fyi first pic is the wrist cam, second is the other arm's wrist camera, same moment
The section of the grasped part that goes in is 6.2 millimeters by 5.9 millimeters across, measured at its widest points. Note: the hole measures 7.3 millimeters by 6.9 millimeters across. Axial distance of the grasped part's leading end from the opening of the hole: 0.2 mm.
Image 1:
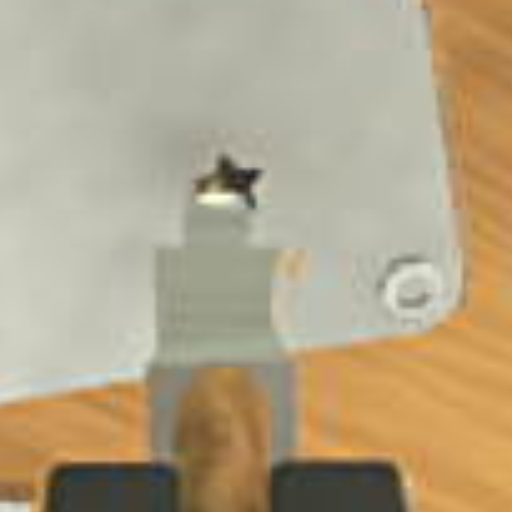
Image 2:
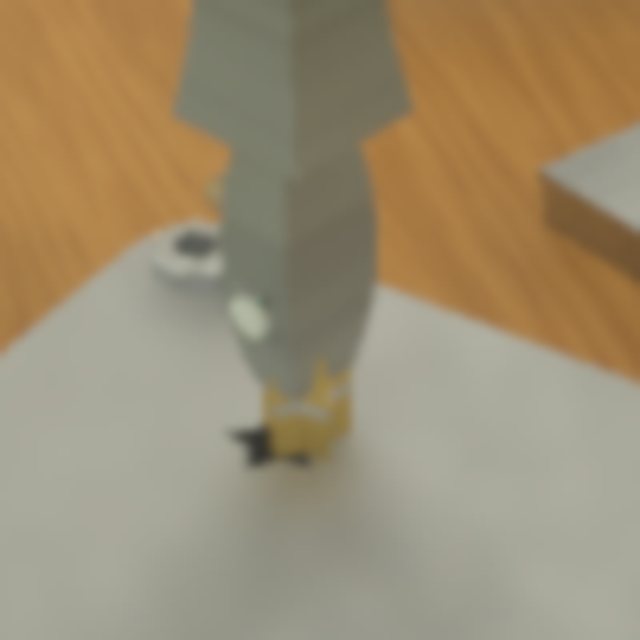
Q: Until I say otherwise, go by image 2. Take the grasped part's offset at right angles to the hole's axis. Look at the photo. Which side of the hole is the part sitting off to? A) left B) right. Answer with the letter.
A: B
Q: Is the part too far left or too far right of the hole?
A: right
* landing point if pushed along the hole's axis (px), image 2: (306, 439)
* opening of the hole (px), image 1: (229, 186)
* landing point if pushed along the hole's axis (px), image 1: (216, 201)
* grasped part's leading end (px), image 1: (216, 201)
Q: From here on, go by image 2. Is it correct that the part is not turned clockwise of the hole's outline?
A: No
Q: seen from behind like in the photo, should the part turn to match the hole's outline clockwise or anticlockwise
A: anticlockwise
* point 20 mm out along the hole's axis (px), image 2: (269, 202)
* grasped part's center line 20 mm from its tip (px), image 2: (297, 198)
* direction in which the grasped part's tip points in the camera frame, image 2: [-0.07, 0.74, 0.67]
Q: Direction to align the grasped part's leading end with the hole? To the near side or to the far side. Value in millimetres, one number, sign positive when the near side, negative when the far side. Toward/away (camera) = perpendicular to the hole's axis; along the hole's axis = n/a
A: 0.1
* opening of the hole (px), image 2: (276, 441)
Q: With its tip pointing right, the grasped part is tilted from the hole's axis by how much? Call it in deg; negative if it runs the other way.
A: 1
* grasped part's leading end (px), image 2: (306, 437)
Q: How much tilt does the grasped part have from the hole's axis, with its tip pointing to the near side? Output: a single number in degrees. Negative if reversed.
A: 0
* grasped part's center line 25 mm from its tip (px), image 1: (218, 297)
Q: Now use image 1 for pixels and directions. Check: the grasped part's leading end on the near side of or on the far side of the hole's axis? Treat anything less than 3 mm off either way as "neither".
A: neither
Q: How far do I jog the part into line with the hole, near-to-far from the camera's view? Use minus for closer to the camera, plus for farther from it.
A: -1.6 mm
